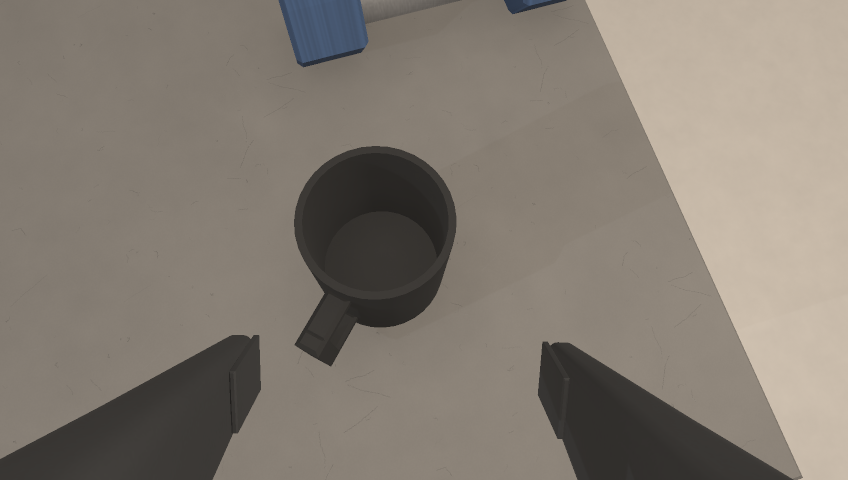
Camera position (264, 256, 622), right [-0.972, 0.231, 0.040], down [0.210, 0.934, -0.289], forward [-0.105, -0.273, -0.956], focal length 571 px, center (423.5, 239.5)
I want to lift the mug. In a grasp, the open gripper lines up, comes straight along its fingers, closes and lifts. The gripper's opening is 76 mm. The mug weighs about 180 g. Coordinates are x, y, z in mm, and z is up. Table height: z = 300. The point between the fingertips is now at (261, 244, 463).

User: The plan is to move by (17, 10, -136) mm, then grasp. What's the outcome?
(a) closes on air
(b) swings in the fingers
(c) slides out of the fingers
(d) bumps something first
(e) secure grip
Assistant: a

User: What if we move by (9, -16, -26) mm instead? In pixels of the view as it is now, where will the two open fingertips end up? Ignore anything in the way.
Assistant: (243, 326) and (480, 331)

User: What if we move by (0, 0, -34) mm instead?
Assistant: (284, 371) and (515, 375)

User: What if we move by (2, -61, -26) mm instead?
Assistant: (245, 194) and (466, 201)

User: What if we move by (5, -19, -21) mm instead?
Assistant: (251, 311) and (493, 316)

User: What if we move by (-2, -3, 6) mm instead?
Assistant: (259, 346) and (546, 352)

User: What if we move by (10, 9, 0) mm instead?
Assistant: (226, 403) and (512, 408)

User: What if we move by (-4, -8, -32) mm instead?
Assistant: (292, 344) and (522, 349)

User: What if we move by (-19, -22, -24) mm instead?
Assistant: (325, 287) and (556, 293)
